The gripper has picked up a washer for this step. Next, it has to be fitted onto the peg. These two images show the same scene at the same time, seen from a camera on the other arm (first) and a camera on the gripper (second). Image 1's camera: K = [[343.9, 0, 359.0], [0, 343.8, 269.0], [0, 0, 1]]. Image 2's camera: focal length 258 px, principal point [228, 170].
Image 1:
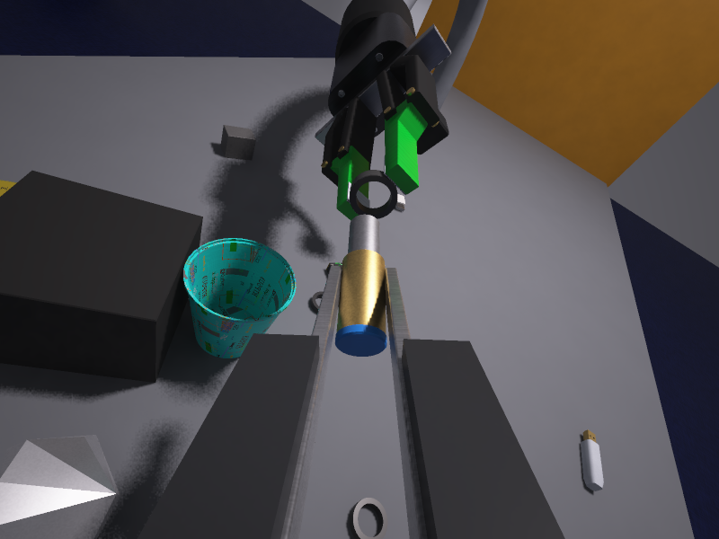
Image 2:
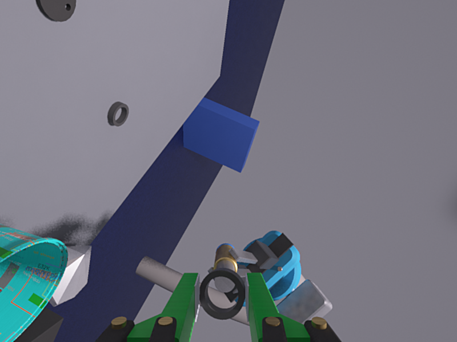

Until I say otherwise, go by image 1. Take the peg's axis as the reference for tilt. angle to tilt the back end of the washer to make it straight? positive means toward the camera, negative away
+13.4°
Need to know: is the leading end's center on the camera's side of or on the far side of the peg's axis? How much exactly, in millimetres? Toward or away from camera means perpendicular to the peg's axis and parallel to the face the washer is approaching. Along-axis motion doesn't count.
4 mm to the far side
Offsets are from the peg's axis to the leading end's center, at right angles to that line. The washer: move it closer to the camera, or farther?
Closer
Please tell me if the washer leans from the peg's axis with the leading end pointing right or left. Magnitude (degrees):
1.0° right
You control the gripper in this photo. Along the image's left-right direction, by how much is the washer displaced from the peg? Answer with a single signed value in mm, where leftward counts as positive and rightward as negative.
-4 mm
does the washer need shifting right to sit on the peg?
no
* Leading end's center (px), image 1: [373, 198]
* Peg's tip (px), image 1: [364, 225]
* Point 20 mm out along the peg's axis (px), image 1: [365, 195]
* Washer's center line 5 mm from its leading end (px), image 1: [373, 193]
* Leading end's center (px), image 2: [223, 290]
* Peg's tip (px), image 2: [224, 282]
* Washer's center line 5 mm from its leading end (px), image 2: [221, 293]
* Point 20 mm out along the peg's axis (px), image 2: [224, 298]
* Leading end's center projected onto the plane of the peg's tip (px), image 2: [224, 272]
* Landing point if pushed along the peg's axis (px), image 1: [373, 233]
